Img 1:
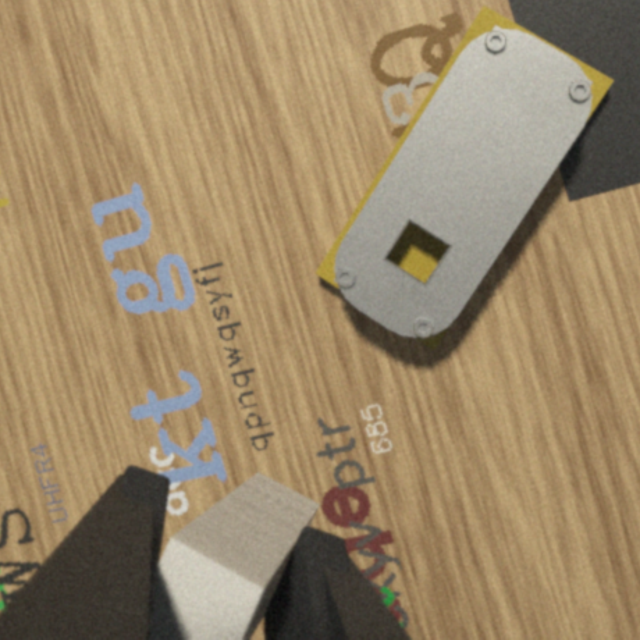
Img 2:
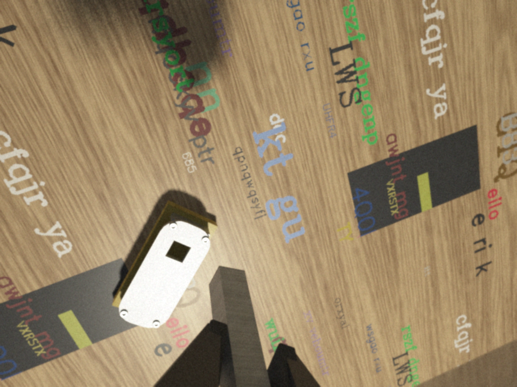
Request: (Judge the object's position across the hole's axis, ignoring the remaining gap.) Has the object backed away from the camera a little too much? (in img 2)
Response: No
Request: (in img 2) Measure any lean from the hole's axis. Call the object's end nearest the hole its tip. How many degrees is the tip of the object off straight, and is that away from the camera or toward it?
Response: 16°, toward the camera
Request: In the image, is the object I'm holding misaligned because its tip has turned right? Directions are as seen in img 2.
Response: Yes
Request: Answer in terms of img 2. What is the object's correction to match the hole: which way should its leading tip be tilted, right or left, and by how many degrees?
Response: Left, 3 degrees
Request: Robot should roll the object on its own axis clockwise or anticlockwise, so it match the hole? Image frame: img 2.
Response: clockwise
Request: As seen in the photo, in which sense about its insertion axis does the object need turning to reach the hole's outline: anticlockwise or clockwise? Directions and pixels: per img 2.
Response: clockwise
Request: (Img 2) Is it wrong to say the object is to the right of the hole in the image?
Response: No
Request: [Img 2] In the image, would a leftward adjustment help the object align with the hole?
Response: Yes
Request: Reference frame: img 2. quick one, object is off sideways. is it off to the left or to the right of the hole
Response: to the right
